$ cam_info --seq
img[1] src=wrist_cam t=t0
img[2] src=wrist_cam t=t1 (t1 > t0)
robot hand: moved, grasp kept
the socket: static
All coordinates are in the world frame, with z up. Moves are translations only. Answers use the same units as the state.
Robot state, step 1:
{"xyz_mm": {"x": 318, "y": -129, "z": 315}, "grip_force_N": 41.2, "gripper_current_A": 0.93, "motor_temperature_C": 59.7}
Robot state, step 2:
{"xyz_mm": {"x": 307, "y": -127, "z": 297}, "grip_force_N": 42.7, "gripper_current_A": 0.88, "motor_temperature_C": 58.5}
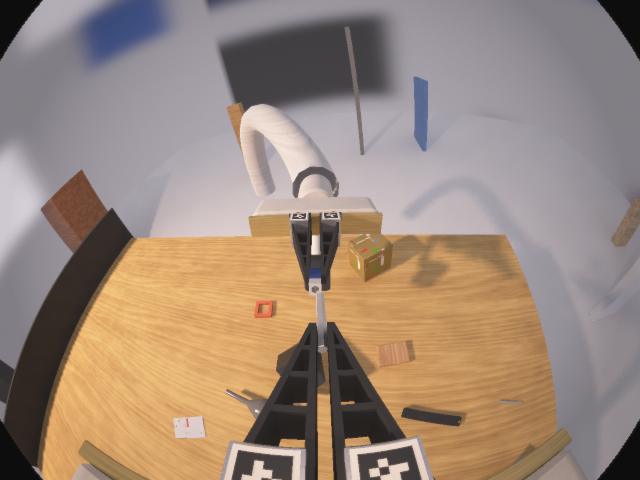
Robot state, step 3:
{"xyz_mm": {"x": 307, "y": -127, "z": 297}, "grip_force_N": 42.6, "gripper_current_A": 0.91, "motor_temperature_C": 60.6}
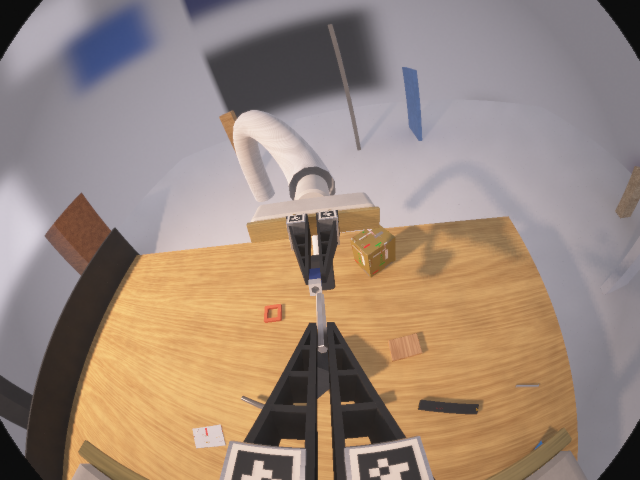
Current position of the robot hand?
{"x": 307, "y": -127, "z": 297}
